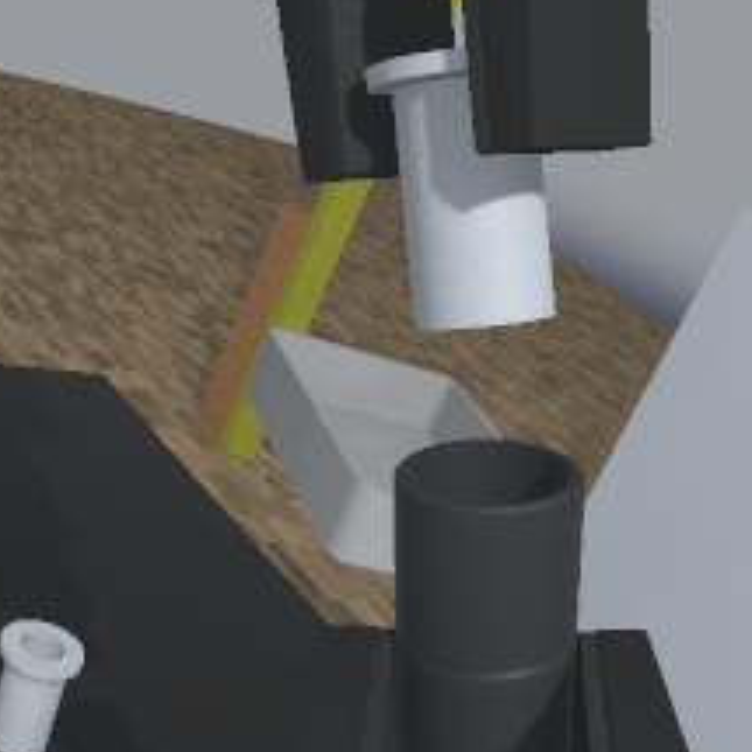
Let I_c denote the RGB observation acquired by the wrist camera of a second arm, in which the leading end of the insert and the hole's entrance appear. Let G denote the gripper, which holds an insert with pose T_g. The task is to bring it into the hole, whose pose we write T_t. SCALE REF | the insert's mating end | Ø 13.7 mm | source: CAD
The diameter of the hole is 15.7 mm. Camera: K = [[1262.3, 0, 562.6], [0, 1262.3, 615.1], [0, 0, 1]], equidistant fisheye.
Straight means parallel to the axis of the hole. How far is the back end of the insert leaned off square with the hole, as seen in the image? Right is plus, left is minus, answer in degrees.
-7°

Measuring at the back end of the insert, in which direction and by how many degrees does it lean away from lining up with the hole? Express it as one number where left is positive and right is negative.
+7°

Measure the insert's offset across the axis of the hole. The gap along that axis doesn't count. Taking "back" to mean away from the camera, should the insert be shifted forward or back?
forward

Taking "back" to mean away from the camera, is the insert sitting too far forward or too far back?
too far back

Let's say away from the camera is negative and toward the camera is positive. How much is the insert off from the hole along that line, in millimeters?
-9.7 mm

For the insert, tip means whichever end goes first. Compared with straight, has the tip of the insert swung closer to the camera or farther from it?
closer

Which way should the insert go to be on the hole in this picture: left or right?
right
